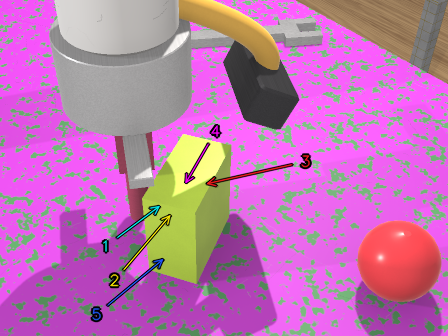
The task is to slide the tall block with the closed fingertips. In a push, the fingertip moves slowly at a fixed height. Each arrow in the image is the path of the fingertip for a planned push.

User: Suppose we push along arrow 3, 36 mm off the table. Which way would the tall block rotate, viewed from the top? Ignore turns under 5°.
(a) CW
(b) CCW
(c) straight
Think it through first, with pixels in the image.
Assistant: The push goes from (291, 164) to (207, 183).
In the image, it goes mostly left.
The center of mass is at (189, 208). Projected to the push's height, it's at (189, 201).
The push's line passes above the center of mass.
Pushing left, above the center of mass, turns it counterclockwise.
Answer: b
